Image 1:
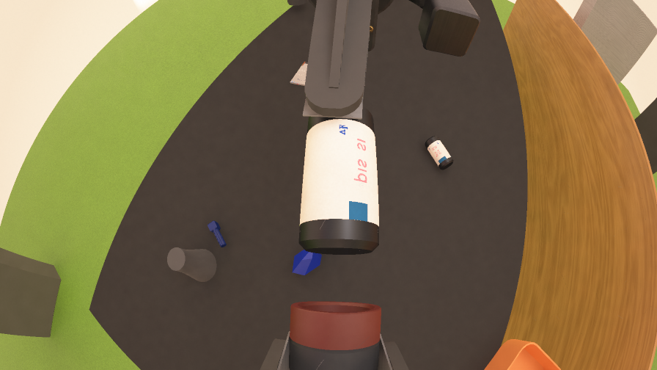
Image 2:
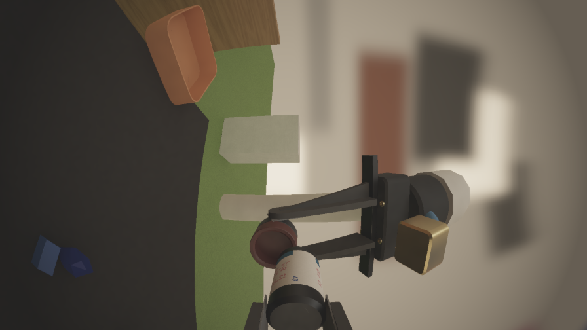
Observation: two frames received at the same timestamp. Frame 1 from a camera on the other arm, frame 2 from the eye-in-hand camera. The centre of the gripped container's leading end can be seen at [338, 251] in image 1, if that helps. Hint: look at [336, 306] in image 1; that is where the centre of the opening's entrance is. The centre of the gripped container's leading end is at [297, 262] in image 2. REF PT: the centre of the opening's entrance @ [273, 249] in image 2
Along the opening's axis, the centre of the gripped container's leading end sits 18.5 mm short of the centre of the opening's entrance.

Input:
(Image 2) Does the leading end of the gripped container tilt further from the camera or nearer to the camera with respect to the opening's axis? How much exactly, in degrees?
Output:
0°
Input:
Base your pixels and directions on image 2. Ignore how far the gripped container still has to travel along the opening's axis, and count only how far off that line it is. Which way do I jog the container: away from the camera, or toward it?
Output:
away
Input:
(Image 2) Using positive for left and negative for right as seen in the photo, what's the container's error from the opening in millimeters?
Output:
-16.3 mm
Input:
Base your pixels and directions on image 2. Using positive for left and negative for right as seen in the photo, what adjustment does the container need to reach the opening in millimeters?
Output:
+16.3 mm
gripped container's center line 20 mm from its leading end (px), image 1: [340, 188]
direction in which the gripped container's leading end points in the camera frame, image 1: [-0.04, 0.93, -0.36]
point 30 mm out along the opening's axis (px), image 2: [266, 272]
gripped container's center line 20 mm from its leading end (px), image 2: [297, 282]
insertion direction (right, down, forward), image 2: [0.03, -0.07, 1.00]
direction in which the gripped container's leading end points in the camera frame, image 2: [0.04, -0.07, 1.00]
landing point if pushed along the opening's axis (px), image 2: [298, 249]
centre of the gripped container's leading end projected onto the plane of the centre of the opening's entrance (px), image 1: [336, 313]
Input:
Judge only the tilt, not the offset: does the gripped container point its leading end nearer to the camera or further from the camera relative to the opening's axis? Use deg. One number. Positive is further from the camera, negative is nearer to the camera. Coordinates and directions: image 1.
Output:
-1
